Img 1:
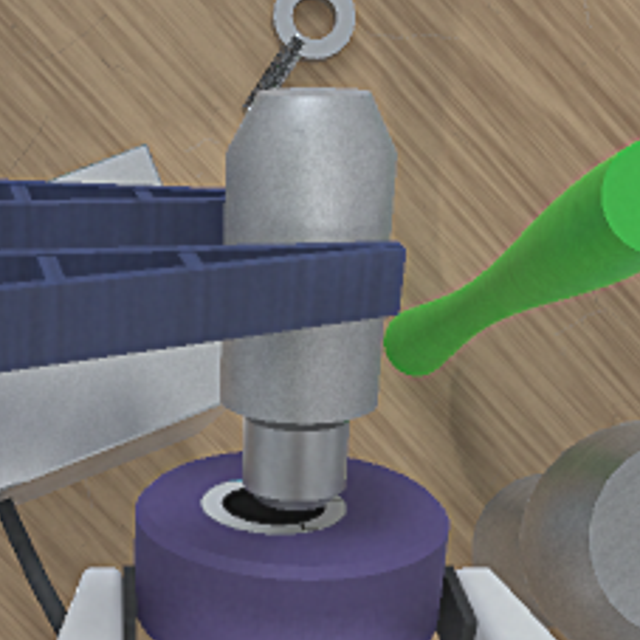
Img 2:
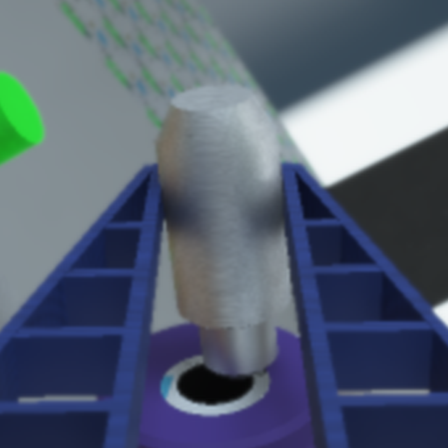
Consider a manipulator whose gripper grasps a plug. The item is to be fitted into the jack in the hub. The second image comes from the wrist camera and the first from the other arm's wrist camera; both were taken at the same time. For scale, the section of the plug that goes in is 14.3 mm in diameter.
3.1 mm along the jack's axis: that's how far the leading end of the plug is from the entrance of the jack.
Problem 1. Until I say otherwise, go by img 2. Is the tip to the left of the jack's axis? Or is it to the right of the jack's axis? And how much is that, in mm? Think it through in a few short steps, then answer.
Tip at x=241, y=363, jack at x=215, y=382
Gap along the axis ≈ 3.1 mm
Pushed straight in, it lands at x=242, y=377
Its miss has a component of 27.0 px to the right
Scale that way ≈ 5.26 px/mm
Offset = 27.0 / 5.26 = 5.1 mm
Final answer: right, 5.1 mm
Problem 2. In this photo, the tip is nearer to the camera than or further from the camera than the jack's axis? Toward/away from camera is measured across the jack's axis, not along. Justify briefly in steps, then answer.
Img 2: tip at x=241, y=363, jack at x=215, y=382
Img 1: tip at x=292, y=497, jack at x=273, y=504
Let g be the gap along the axis, d the offset away from img 2's camera, and s the offset to the right in img 2
s ≈ 5.1 mm
In img 2 it looks 3.2 mm out along the axis: 0.84 g + 0.55 d - 0.01 s = 3.2
In img 1 it looks 2.6 mm across the axis (right is positive): 0.95 d + 0.3 s = 2.6
Solving: g = 3.1 mm, d = 1.1 mm
Final answer: further
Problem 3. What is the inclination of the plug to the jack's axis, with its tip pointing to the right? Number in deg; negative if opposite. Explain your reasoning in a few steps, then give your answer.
Tip at x=241, y=363
50 mm back along its center line: x=213, y=114
If it were straight, that would be at x=226, y=113
The difference has a component of 13.2 px to the left
At about 5.84 px/mm, that's 13.2 / 5.84 = 2.3 mm
Its rear end leans asin(2.3 / 50) = 3° that way, so its tip points to the right
Final answer: 3
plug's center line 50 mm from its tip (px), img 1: x=312, y=118
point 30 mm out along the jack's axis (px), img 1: x=286, y=297
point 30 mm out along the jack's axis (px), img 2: x=205, y=239
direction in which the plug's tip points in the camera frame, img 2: [0.09, 0.92, 0.38]
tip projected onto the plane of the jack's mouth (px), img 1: x=291, y=518
